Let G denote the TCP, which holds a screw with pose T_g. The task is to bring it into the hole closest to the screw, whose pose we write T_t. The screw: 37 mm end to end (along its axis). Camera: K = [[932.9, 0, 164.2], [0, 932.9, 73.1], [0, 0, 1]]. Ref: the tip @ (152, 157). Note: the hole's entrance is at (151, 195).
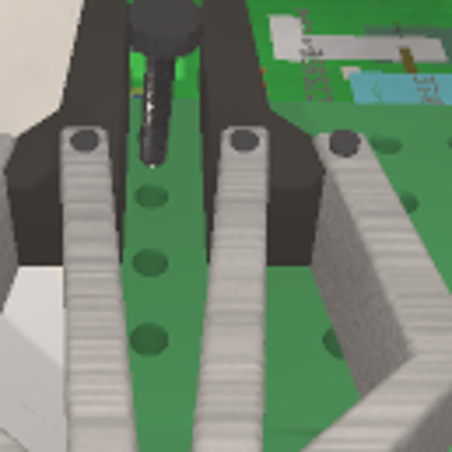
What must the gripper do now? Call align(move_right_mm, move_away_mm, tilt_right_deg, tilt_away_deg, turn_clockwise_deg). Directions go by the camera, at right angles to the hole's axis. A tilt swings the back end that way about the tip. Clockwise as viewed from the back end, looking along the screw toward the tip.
align(0.0, -0.5, -2, 0, 0)
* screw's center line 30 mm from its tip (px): (162, 44)
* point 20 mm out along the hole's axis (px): (153, 128)
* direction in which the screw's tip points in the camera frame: [-0.07, 0.77, 0.64]
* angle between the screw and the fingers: 90°
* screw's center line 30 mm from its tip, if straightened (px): (156, 44)
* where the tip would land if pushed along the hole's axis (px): (151, 194)
